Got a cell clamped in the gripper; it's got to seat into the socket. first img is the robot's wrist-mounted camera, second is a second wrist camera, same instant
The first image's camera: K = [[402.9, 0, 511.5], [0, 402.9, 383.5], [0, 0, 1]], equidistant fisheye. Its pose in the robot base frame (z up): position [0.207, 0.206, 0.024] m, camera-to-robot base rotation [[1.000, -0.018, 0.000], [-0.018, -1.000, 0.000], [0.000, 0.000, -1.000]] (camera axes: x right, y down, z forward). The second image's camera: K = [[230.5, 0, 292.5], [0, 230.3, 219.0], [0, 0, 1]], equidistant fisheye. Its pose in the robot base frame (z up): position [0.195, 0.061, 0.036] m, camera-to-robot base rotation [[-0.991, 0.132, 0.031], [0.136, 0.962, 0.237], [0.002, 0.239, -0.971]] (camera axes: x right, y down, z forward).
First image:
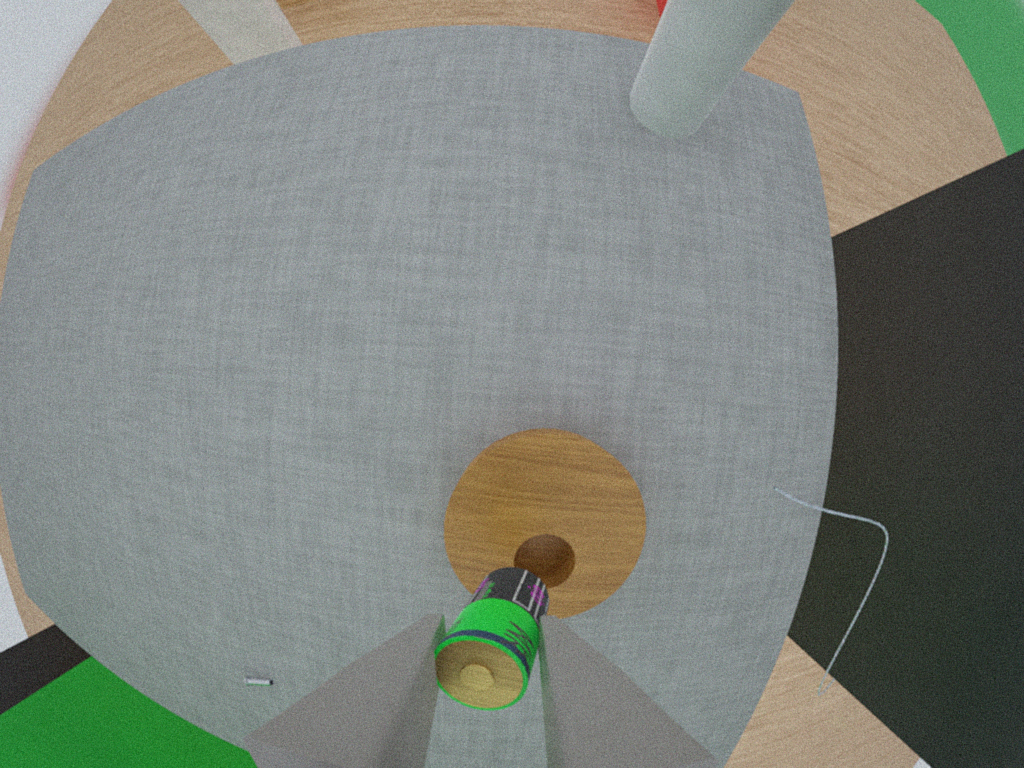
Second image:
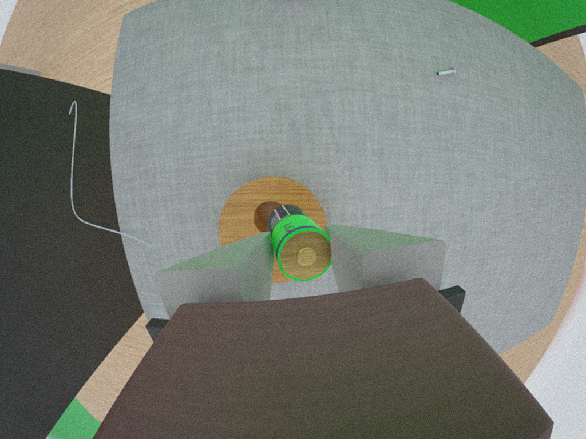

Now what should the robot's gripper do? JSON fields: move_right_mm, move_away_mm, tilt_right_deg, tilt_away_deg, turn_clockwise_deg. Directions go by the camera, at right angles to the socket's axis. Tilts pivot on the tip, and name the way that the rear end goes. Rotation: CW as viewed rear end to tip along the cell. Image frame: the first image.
{"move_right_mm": 17.1, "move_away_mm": 0.0, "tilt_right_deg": 11, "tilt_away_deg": 4, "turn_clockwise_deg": 0}
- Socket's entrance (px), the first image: (544, 562)
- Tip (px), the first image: (513, 598)
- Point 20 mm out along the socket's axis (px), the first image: (547, 578)
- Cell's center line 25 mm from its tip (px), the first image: (501, 625)
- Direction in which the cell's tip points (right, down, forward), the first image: [0.19, 0.06, 0.98]
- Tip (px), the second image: (287, 224)
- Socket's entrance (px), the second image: (270, 218)
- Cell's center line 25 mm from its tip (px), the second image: (293, 234)
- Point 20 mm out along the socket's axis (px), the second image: (268, 223)
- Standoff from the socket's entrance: 37 mm
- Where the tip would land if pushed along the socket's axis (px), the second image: (288, 214)
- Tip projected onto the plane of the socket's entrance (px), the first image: (513, 565)
